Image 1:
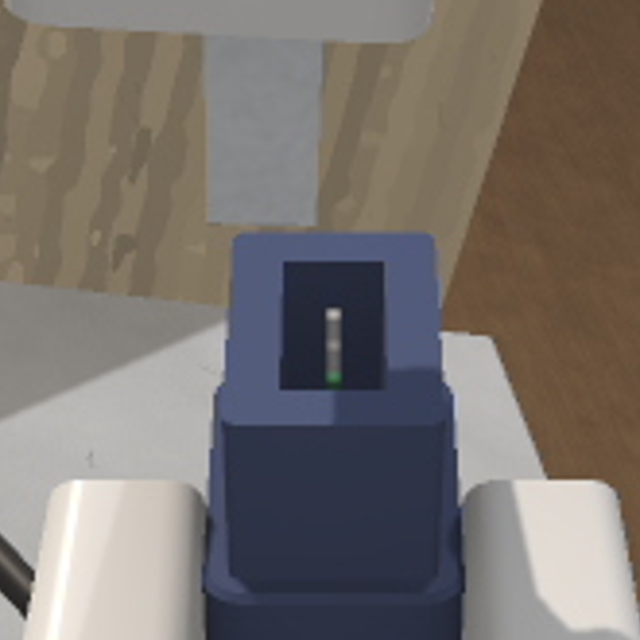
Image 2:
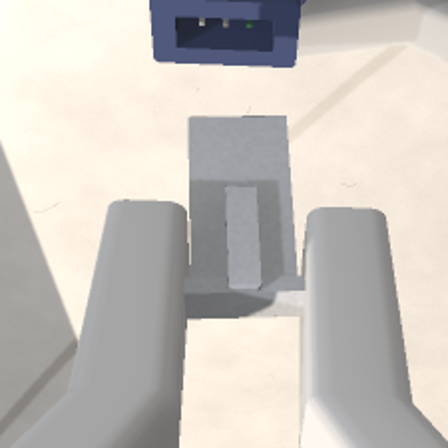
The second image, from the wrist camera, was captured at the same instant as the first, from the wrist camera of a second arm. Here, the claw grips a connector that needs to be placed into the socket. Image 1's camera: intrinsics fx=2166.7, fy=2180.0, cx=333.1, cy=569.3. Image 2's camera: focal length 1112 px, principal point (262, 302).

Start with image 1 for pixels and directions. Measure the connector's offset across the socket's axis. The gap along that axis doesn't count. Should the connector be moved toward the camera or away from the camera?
away from the camera

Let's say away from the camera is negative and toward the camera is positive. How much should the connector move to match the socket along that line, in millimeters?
-1.9 mm

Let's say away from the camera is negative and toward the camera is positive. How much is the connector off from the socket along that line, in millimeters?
+1.9 mm

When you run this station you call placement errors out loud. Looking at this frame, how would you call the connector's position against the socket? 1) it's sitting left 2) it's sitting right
1

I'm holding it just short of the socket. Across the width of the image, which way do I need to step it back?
To the right.

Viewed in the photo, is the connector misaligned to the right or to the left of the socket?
Left

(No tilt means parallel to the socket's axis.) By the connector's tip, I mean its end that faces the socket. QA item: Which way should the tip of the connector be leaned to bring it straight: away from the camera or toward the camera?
The tip should be leaned 3.9° toward the camera.

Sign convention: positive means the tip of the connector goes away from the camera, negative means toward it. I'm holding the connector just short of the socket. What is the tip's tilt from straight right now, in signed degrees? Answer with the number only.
3.9
